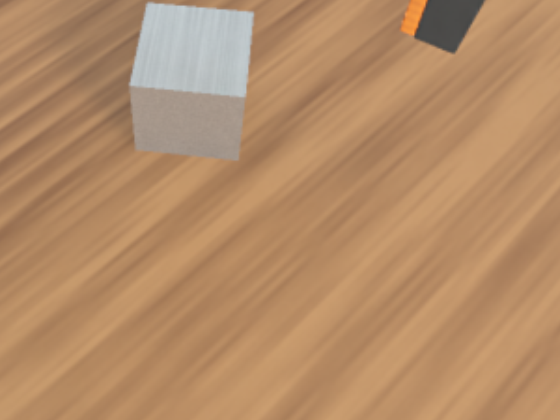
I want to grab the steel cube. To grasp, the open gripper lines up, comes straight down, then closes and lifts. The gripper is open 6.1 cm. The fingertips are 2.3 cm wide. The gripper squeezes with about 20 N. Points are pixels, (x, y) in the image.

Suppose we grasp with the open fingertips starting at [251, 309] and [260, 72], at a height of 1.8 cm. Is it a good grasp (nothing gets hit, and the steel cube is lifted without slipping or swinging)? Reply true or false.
false
